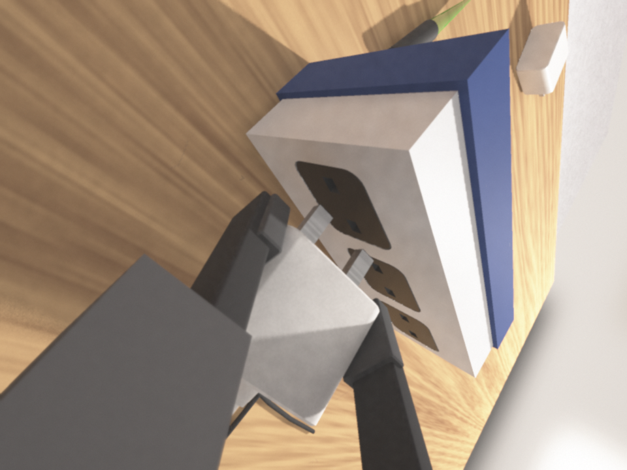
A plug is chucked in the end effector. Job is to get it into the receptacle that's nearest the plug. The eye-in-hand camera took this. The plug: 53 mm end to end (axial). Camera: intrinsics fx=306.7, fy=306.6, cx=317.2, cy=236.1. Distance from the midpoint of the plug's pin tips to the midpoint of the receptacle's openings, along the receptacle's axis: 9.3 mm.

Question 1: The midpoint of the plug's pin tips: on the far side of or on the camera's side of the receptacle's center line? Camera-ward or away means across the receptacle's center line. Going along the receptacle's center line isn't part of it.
camera's side
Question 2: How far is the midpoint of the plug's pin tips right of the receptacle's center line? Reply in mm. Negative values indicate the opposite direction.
6.4
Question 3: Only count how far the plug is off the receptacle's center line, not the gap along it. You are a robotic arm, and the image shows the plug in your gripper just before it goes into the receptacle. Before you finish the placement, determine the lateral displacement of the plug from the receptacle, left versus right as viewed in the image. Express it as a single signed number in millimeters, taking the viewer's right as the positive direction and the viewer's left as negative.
+6.4 mm
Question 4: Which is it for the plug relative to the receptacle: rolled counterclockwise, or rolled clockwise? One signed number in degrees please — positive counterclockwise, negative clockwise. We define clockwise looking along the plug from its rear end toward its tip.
22
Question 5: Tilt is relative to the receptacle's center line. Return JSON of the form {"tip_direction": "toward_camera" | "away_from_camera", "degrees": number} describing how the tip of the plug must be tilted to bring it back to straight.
{"tip_direction": "toward_camera", "degrees": 5}
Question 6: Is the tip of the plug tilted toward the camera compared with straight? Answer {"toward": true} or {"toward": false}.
{"toward": false}
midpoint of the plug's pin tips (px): x=345, y=233
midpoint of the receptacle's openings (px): x=343, y=207
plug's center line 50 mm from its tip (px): x=253, y=367
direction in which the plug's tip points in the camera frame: [0.54, -0.75, 0.37]
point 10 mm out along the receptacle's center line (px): x=326, y=227
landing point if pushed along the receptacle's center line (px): x=361, y=213
